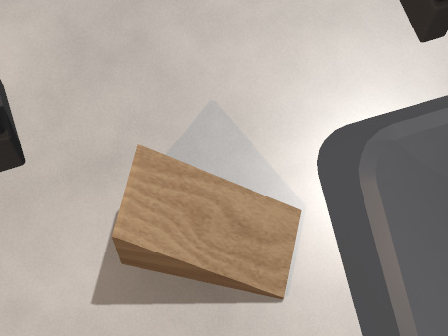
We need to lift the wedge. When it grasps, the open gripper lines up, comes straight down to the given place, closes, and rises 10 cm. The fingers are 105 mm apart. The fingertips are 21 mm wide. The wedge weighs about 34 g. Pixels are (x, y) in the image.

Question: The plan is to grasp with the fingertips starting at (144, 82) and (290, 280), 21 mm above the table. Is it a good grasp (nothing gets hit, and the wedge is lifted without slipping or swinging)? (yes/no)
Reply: no
